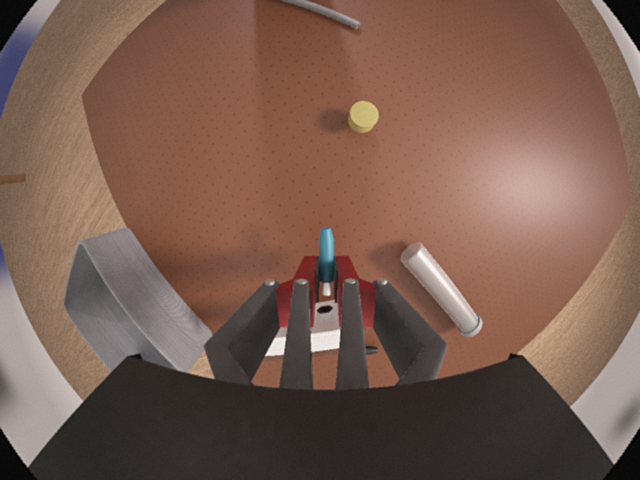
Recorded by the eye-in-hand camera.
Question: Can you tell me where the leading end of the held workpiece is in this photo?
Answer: (326, 294)
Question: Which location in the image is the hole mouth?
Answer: (324, 309)
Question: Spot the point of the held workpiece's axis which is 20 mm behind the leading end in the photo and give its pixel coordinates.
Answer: (326, 267)
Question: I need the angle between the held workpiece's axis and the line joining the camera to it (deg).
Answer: 63
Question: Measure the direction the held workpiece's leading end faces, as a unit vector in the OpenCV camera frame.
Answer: [0.02, 0.97, 0.23]
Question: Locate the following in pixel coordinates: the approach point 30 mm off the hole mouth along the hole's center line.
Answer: (315, 270)
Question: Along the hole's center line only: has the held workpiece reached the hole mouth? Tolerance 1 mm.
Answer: No
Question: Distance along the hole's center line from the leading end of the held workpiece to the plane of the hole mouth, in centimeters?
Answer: 1.12 cm
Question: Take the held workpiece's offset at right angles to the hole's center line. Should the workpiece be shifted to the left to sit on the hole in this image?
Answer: Yes
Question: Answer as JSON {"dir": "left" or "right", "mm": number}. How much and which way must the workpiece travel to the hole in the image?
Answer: {"dir": "left", "mm": 3.5}
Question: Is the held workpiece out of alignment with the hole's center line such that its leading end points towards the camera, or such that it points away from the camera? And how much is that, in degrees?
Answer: 1 deg away
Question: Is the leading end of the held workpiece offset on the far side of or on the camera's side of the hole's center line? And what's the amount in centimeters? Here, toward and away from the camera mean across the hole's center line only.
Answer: 0.08 cm to the camera's side
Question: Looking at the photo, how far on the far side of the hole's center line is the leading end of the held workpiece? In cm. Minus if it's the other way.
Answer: -0.08
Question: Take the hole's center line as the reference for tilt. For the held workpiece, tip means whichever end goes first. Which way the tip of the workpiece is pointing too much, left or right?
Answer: It points too much to the left.
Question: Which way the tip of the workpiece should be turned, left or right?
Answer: It should be turned to the right.
